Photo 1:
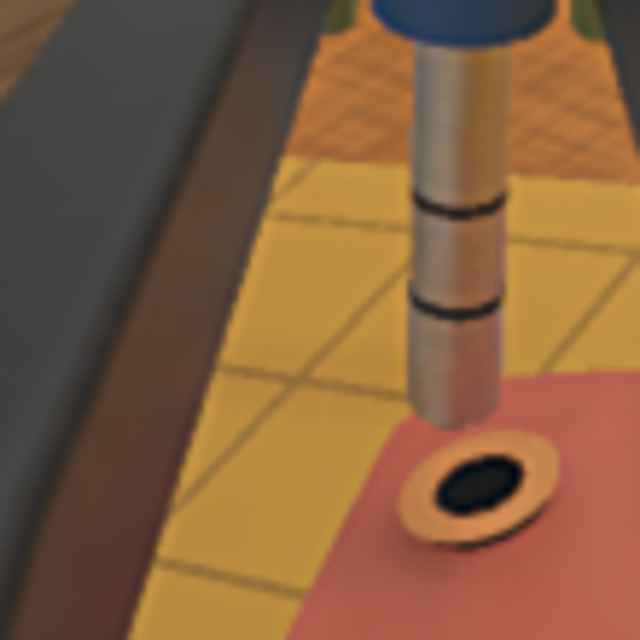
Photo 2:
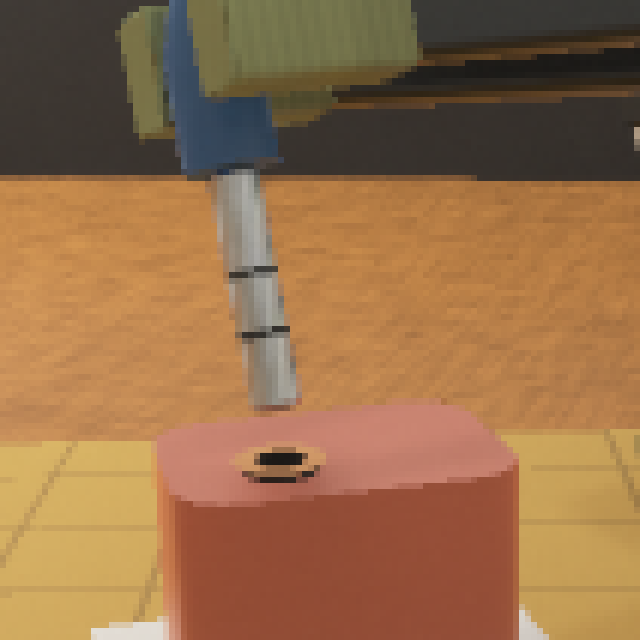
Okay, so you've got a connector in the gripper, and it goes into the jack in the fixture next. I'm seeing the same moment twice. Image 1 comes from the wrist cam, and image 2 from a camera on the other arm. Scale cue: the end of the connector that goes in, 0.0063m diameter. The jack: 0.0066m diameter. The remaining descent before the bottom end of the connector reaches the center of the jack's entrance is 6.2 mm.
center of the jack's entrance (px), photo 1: (479, 485)
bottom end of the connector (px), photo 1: (453, 410)
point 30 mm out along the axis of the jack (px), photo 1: (348, 105)
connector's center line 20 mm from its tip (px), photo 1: (460, 147)
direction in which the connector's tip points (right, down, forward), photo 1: [-0.02, 0.95, 0.32]
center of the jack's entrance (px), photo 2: (280, 459)
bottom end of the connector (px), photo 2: (277, 410)
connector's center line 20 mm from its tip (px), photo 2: (247, 249)
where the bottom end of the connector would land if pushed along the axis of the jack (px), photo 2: (279, 459)
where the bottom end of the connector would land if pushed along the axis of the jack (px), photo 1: (479, 485)
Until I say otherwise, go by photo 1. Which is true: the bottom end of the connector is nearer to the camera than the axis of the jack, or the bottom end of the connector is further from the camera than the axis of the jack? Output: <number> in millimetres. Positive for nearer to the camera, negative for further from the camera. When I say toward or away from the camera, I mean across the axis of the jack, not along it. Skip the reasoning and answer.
0.0
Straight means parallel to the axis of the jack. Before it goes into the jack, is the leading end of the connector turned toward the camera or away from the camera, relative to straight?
away
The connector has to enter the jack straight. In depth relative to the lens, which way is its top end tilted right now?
Toward the lens
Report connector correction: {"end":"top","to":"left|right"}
{"end":"top","to":"left"}
